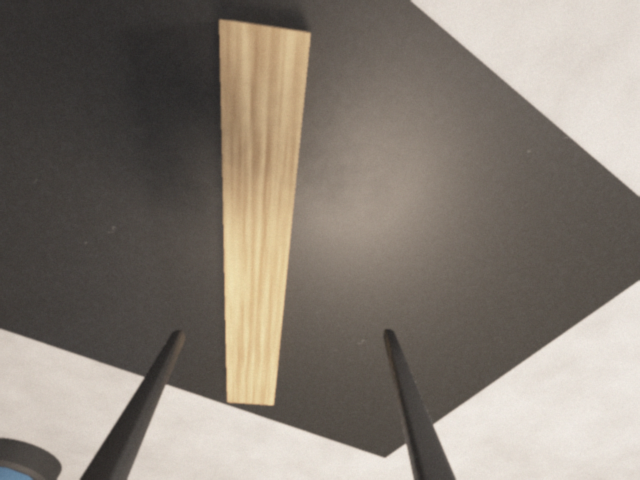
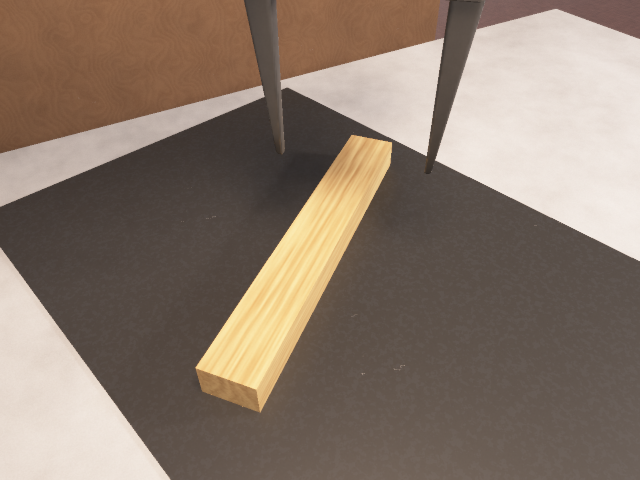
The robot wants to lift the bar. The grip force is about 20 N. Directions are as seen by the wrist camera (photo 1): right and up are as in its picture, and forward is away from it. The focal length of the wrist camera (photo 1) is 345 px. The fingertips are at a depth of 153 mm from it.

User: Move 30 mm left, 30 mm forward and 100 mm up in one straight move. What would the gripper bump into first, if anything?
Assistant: The table

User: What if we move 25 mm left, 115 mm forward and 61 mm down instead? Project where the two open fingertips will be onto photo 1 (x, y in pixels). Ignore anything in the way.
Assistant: (210, 372) and (324, 372)

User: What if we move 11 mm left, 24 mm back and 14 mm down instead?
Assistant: (130, 388) and (366, 386)
